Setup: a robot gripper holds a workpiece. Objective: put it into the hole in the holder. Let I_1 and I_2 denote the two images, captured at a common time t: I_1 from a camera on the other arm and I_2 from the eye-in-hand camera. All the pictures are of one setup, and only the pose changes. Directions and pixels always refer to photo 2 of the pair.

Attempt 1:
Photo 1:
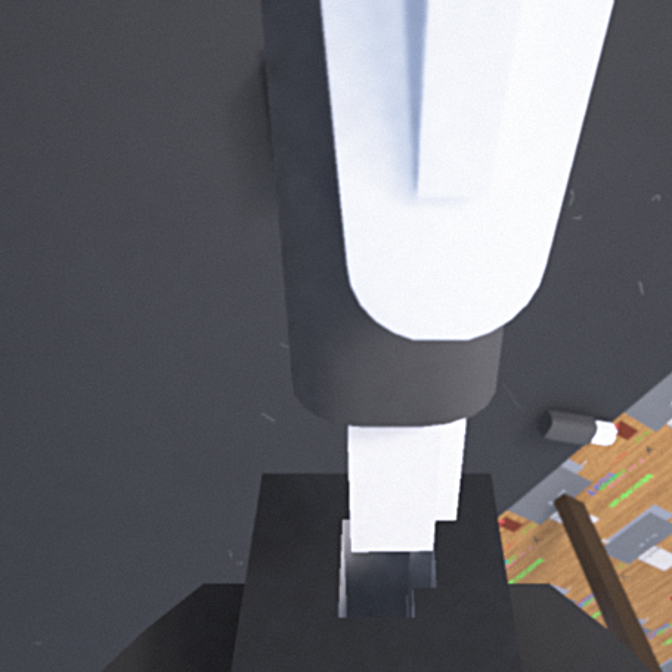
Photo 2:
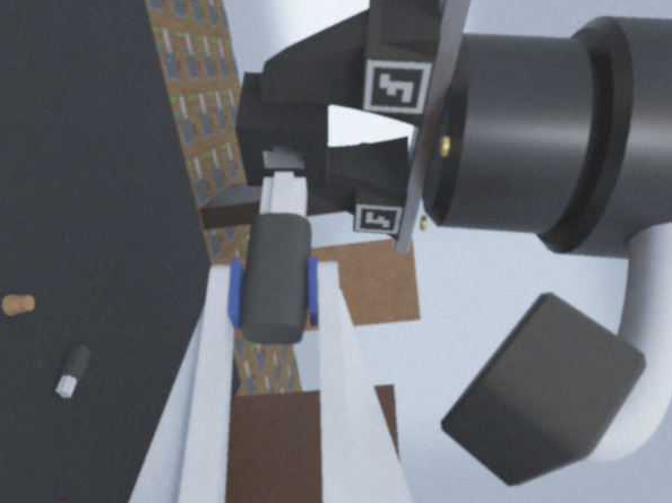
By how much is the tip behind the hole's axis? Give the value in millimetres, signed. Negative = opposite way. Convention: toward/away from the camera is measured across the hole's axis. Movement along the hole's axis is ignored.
-1.3
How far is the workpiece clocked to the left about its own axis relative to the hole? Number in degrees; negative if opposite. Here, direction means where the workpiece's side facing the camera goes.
1
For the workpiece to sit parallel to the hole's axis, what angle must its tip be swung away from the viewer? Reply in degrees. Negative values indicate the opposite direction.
0
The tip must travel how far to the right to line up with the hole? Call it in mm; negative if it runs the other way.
-1.2
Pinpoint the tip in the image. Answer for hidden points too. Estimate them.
x=286, y=184
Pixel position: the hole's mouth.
x=284, y=160
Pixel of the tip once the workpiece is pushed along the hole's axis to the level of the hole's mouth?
x=288, y=157
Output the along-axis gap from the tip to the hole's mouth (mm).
10.4 mm

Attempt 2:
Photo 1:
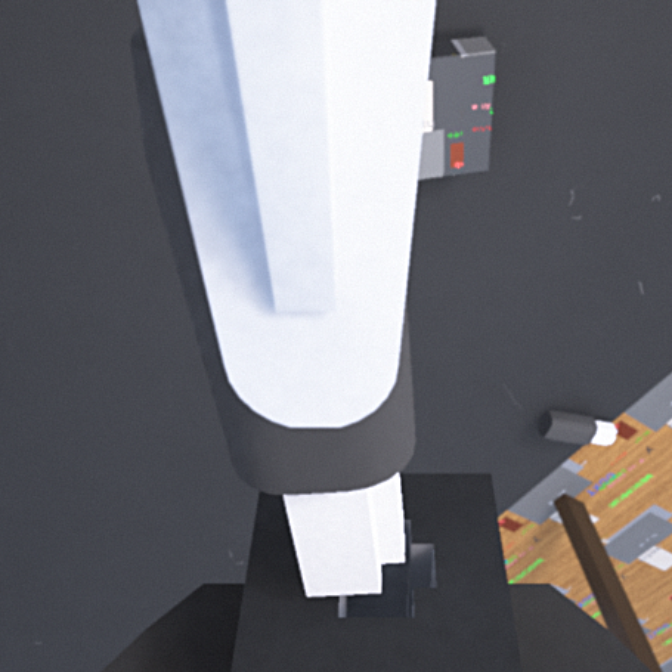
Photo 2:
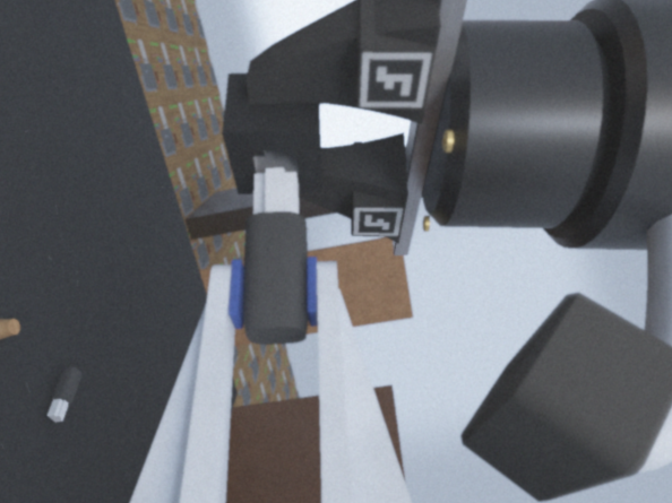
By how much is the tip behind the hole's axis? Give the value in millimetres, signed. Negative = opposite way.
2.9
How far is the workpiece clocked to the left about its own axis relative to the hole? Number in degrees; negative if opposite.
0
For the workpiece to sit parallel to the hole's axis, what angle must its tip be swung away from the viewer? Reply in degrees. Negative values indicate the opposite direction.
5
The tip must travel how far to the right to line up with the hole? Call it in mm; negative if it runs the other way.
-0.3
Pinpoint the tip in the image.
x=276, y=179
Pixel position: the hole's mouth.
x=276, y=164
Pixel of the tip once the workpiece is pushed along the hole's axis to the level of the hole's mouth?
x=277, y=171
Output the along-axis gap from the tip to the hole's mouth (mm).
2.8 mm

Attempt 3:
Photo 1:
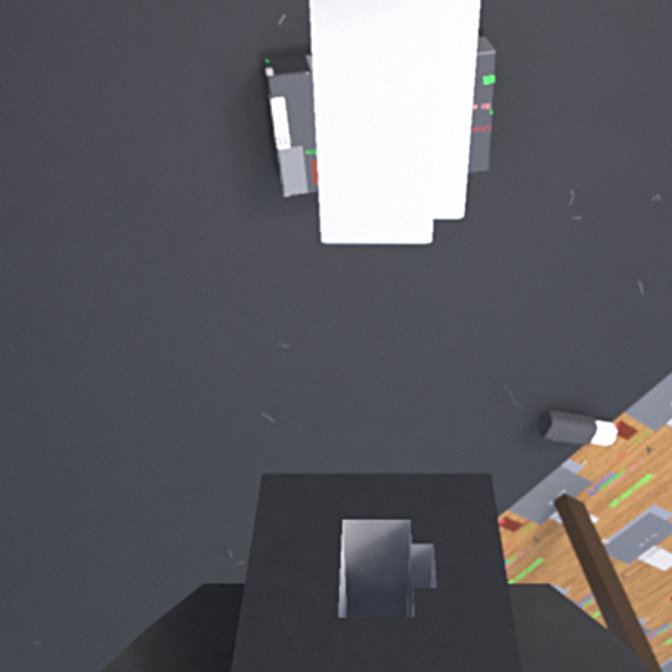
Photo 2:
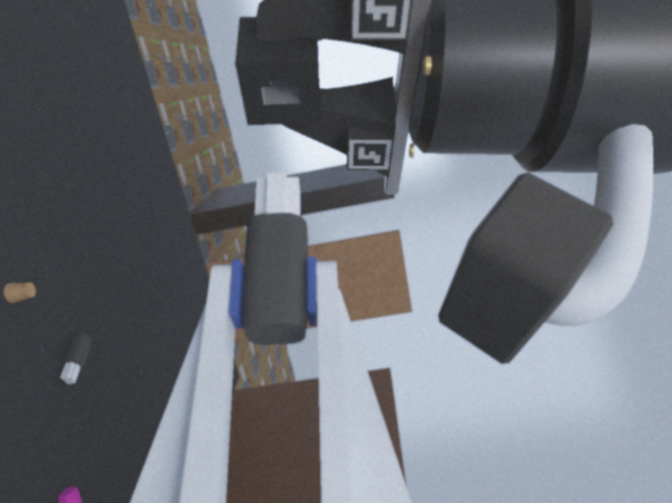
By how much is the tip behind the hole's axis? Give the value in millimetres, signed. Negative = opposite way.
0.0
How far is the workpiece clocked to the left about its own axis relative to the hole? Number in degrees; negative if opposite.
0
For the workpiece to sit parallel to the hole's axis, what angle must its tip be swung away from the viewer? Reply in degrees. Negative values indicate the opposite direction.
0
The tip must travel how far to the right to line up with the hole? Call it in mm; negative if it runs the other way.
0.0
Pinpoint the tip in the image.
x=278, y=184
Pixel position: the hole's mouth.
x=280, y=95
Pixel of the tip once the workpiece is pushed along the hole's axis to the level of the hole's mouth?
x=280, y=95
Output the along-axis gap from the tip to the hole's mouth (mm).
37.4 mm
